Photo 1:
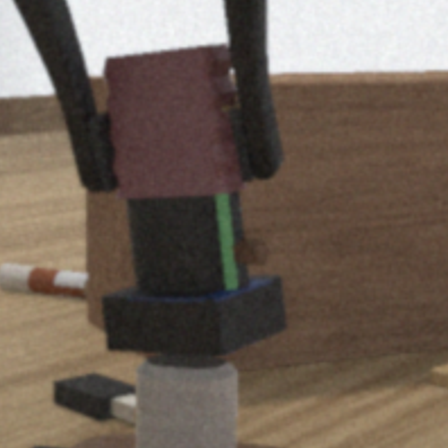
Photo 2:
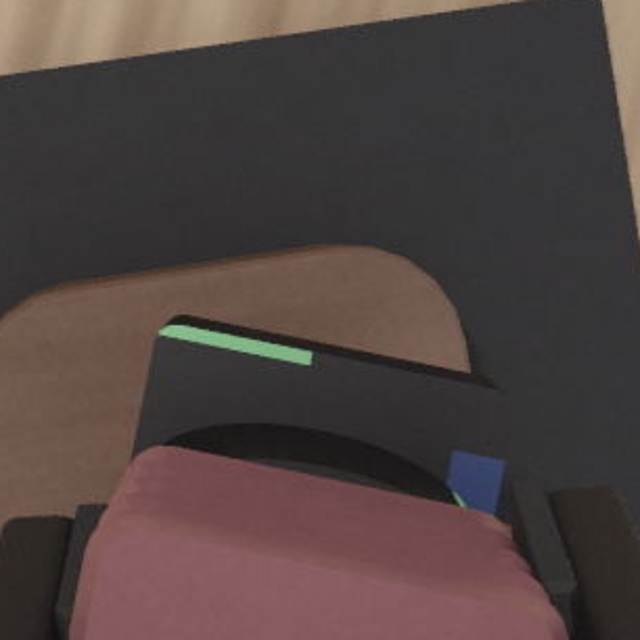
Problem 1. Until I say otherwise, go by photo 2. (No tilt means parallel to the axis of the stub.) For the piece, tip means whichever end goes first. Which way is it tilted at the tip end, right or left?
right
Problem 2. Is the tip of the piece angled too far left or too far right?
Too far right
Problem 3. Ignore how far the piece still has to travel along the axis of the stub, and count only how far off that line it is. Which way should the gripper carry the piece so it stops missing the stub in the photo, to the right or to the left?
It should carry it to the left.
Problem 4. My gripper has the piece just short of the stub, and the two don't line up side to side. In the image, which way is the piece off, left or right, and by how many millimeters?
Right, 0.8 mm
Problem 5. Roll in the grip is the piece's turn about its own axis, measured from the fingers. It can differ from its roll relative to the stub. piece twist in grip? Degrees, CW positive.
+14.9°
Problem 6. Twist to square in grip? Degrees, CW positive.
-14.9°
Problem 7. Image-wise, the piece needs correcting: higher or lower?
Lower
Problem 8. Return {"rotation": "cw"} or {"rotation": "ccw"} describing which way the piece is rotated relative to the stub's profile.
{"rotation": "cw"}
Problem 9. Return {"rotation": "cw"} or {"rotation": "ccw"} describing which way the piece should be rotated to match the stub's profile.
{"rotation": "ccw"}
